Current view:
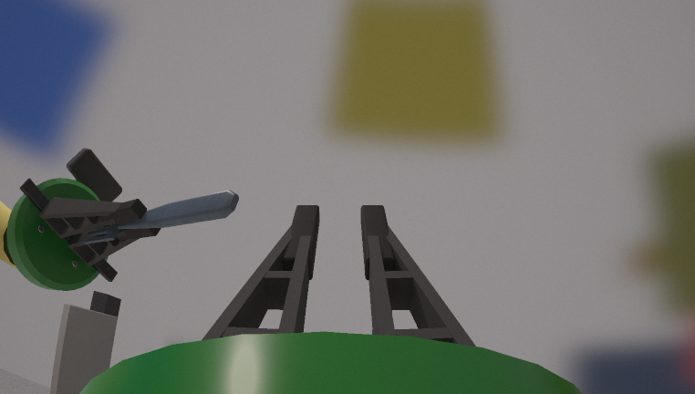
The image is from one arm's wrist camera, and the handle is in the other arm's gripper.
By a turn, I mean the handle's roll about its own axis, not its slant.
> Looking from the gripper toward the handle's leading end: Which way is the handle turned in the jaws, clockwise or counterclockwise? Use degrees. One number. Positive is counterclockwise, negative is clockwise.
-9
